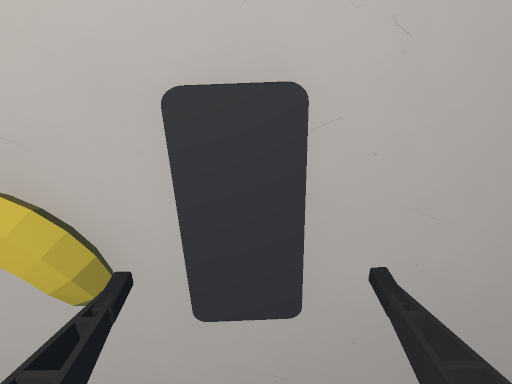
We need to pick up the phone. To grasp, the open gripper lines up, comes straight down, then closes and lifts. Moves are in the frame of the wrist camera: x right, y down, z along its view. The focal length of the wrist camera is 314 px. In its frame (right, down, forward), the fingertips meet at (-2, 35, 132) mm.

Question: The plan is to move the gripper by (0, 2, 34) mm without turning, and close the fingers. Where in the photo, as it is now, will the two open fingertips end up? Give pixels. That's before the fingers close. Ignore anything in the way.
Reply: (158, 263) and (346, 260)

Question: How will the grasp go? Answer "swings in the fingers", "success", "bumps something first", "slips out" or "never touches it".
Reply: never touches it

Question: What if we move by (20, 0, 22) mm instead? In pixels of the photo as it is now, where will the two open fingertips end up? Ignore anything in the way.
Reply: (191, 265) and (393, 262)

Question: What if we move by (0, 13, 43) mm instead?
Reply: (163, 280) and (340, 277)
